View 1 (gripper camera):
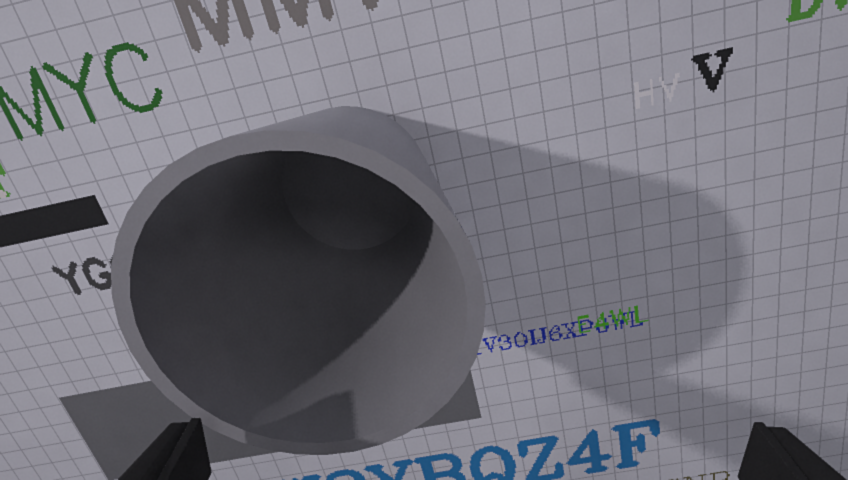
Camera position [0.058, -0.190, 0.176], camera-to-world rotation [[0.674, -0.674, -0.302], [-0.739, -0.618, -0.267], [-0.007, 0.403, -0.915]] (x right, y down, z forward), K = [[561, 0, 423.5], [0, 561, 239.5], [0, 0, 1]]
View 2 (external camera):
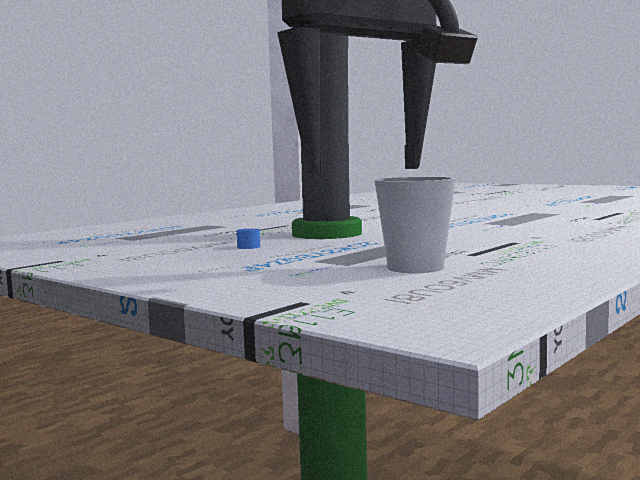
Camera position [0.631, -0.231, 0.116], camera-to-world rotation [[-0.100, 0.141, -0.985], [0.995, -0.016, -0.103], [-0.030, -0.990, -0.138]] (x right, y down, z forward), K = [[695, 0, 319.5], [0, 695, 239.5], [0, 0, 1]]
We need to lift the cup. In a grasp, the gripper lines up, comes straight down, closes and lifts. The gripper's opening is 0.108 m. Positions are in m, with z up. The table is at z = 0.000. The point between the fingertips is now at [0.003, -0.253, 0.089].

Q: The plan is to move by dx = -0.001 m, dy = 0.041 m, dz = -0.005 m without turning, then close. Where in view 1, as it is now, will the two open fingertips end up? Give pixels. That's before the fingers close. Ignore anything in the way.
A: [31, 314] and [598, 318]

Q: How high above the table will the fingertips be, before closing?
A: 0.084 m

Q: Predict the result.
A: The fingers miss it, and close on air.

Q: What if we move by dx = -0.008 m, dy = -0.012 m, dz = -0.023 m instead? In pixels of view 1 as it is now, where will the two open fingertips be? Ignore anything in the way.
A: [263, 416] and [697, 420]
